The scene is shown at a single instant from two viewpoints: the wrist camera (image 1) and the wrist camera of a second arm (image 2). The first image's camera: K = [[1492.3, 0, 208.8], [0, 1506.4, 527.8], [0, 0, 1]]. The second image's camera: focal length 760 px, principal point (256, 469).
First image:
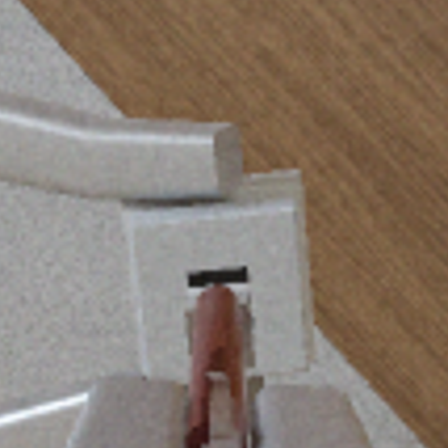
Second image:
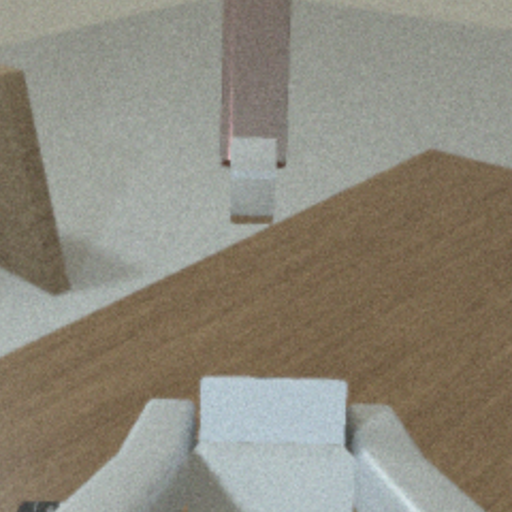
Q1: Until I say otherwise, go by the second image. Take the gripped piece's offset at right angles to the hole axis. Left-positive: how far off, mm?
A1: 4 mm
